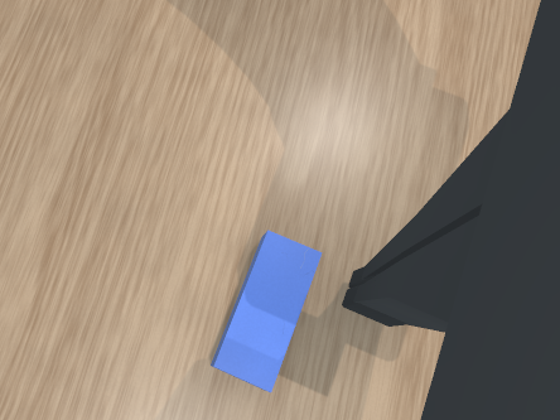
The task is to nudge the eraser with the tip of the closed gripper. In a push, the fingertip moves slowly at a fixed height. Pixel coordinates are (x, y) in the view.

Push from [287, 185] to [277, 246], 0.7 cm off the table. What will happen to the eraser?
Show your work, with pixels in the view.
In the view, it goes mostly down.
The center of mass is at [266, 309].
The push's line passes through the center of mass.
Pushing down, through the center of mass, slides it with almost no turn.
Answer: It slides along with almost no turn.
